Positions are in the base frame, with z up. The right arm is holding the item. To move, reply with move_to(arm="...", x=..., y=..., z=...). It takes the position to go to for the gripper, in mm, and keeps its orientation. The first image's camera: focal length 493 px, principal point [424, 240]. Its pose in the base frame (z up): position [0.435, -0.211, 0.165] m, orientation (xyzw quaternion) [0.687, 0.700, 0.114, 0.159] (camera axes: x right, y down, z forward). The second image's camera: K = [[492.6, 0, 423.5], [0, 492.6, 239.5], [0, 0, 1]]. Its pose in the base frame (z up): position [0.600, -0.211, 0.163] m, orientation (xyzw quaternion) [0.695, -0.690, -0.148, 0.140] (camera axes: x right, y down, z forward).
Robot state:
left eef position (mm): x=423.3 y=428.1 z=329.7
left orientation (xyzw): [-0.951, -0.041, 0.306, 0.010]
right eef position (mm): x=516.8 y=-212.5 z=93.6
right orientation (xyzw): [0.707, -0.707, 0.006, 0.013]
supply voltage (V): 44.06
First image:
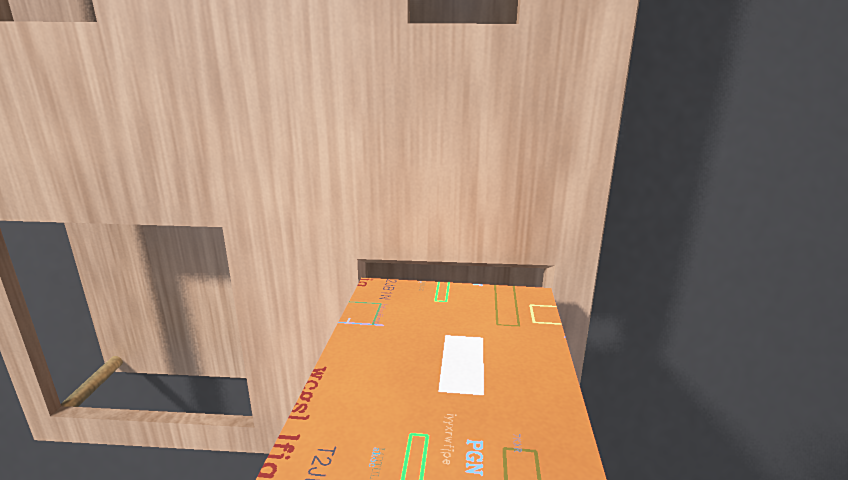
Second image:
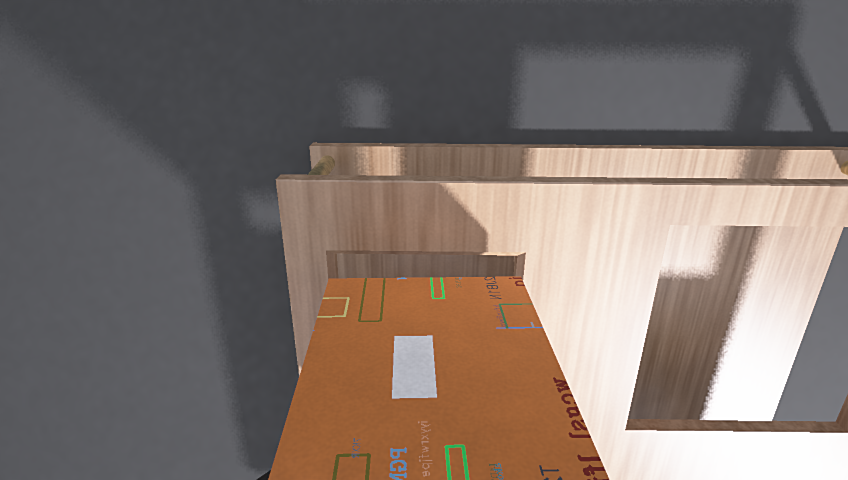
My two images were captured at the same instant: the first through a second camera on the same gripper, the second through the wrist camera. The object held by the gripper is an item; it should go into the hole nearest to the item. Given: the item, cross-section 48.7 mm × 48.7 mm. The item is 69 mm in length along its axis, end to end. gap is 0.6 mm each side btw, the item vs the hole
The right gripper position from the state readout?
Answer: x=516.8 y=-212.5 z=93.6
